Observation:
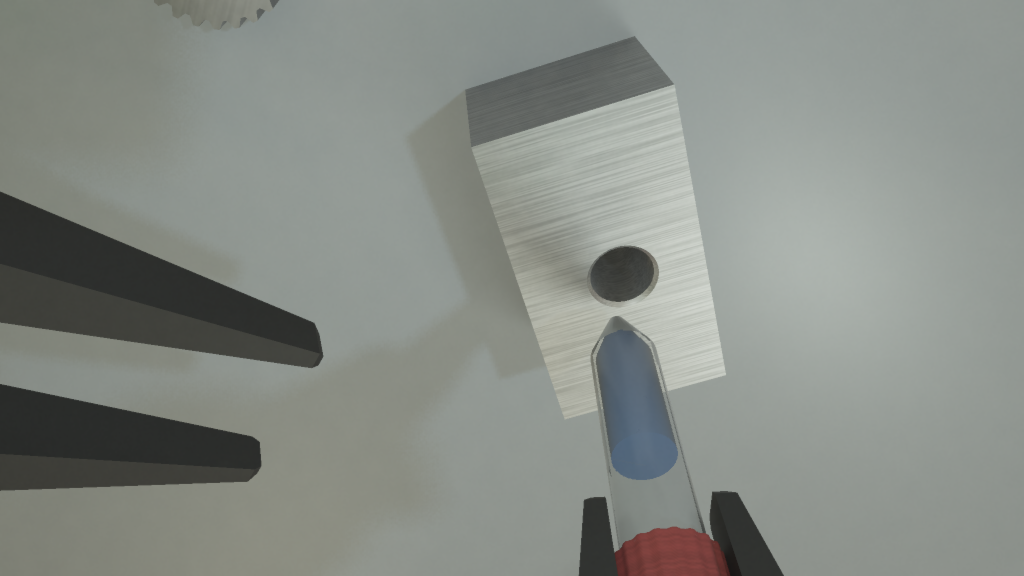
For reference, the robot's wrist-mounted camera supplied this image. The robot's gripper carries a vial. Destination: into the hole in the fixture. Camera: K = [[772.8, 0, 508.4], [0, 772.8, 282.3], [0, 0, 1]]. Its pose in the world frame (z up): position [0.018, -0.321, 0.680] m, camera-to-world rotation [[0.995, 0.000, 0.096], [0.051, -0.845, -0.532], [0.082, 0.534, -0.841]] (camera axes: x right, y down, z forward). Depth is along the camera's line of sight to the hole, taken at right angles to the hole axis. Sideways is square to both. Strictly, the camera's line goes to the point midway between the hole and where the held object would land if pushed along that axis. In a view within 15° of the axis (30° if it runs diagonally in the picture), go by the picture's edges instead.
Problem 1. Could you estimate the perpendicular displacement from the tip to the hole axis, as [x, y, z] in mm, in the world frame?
[1.9, 8.3, 0.0]
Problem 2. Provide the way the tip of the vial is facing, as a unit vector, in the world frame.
[0.08, 0.01, -1.00]
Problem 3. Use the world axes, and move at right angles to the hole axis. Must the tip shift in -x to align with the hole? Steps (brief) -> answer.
Move right ≈ 5.1 mm, along [0.92, 0.40, 0.00]
Move away from the camera ≈ -6.8 mm, along [0.40, -0.92, 0.00]
x: 5.1 × 0.92 + -6.8 × 0.4 = 2.0 mm
Answer: no
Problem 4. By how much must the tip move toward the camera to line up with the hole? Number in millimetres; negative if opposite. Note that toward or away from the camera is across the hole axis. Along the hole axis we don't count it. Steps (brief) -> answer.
Tip at (616, 322), hole at (623, 277)
Gap along the axis ≈ 6.8 mm
Pushed straight in, it lands at (610, 306)
Its miss has a component of 23.1 px away from the camera
Scale that way ≈ 3.41 px/mm
Offset = 23.1 / 3.41 = 6.8 mm
Answer: 6.8
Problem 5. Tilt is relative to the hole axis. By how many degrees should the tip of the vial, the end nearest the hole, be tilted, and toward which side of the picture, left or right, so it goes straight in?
4° to the left
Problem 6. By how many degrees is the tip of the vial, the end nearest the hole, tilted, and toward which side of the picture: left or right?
4° to the right
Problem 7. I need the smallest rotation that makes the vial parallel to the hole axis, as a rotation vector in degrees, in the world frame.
[-1, 4, 0]
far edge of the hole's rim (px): (631, 301)
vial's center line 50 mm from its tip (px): (650, 483)
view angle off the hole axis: 35 deg
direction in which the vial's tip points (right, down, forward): [-0.01, -0.54, 0.84]
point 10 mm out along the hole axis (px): (632, 300)
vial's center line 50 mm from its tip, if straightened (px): (671, 481)
